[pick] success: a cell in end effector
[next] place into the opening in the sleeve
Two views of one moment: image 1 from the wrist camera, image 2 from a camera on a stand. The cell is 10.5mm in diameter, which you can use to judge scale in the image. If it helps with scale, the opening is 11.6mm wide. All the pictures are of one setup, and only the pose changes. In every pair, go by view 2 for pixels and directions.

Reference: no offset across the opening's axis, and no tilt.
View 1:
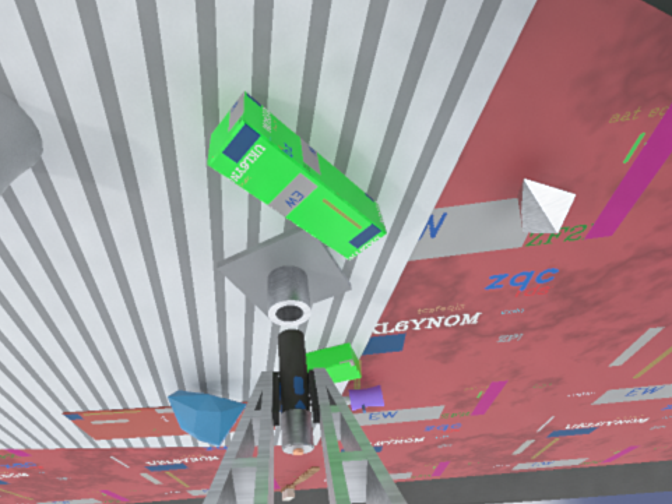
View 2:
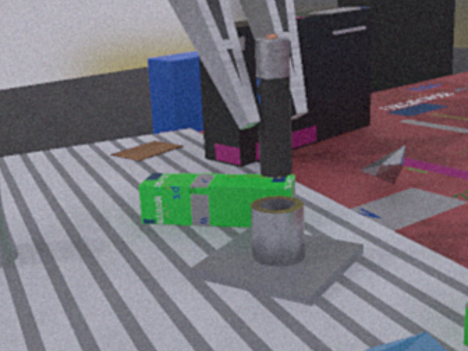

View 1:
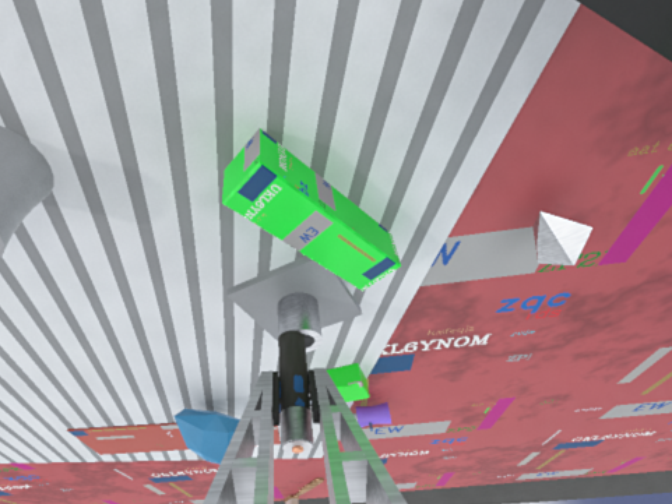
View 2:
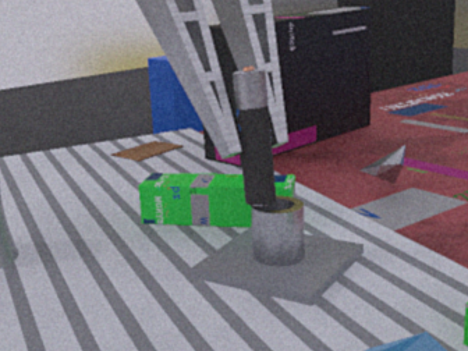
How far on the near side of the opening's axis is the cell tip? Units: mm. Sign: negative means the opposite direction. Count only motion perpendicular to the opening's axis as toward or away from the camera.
-1.3
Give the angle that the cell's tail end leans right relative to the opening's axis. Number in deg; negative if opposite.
-3
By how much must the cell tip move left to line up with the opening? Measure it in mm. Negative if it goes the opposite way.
-5.3
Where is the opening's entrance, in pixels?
[277, 204]

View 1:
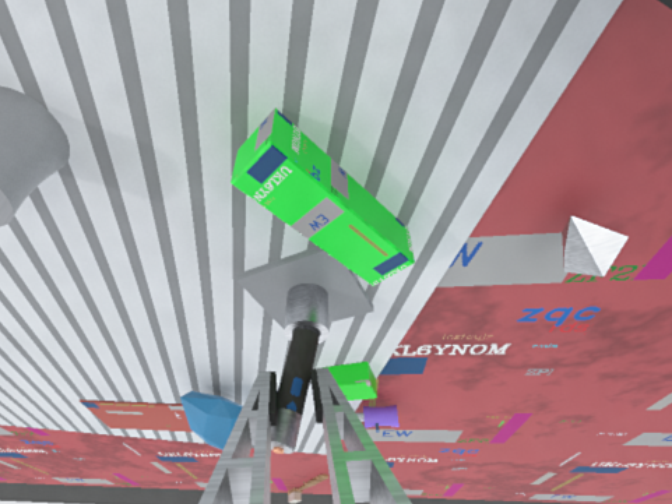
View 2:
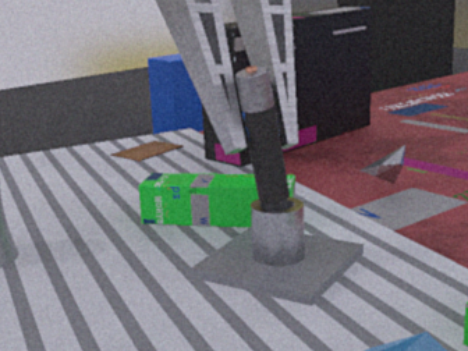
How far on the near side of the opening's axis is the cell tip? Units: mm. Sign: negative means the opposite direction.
-1.3
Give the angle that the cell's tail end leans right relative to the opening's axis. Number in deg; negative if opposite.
-7
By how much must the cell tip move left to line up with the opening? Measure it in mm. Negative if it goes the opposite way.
-0.9
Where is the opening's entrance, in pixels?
[277, 204]
